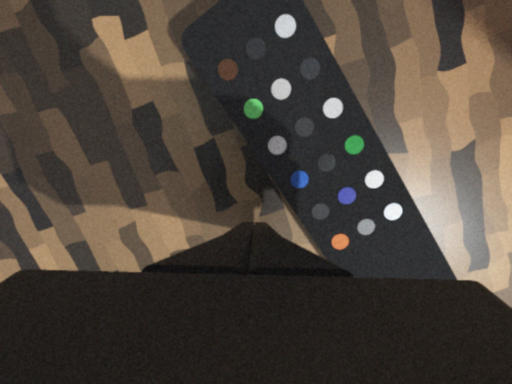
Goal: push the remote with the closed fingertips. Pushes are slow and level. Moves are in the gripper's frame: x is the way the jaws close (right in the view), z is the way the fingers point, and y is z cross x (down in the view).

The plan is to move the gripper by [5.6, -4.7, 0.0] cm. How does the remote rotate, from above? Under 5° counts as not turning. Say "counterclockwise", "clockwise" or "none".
clockwise
